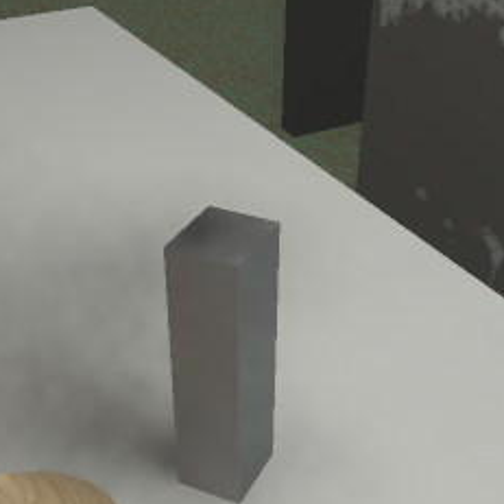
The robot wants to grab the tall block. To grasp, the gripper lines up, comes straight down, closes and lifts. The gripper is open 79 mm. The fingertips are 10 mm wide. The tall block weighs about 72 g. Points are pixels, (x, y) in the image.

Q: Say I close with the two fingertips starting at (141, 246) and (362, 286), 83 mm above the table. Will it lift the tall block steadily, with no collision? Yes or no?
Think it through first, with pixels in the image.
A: Way in: clear.
The fingers overlap it by 19 mm from their tips.
Width at the pads: 25 mm
Once gripped, the pads press on it head-on.
Weight: about 72 g
Center of mass: (225, 363), 14 mm horizontally from the middle of where it's gripped
The pads can hold that.
Answer: Yes
